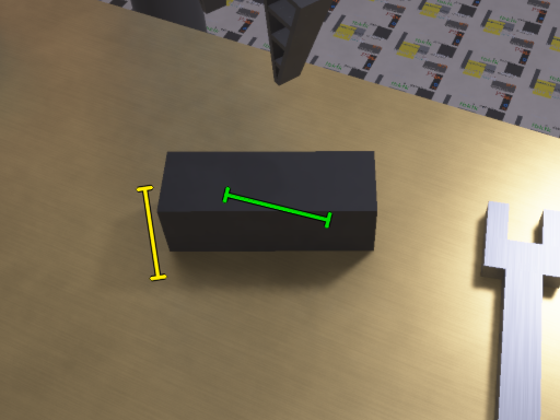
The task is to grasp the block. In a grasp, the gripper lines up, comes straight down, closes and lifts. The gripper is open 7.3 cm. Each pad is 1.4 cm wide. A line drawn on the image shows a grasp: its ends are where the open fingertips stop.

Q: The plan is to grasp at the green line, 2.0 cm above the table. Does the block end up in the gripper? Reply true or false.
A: false
